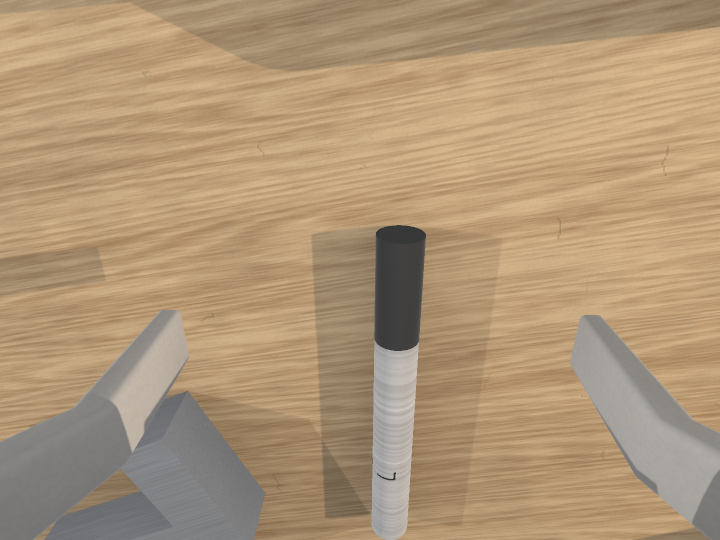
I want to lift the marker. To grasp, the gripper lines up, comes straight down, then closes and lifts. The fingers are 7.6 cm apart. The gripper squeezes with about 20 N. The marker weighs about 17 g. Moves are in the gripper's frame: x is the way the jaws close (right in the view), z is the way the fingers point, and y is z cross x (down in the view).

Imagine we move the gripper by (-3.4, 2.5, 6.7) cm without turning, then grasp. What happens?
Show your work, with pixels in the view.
Open fingertips: (171, 285) and (390, 287)
Their height above the table: 0.8 cm
Way in: a finger hits the marker at (400, 283).
Answer: A finger hits the marker on the way in.

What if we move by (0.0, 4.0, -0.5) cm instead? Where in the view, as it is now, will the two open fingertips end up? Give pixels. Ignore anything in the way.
(206, 495) and (548, 504)

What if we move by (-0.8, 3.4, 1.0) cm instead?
(189, 426) and (498, 433)
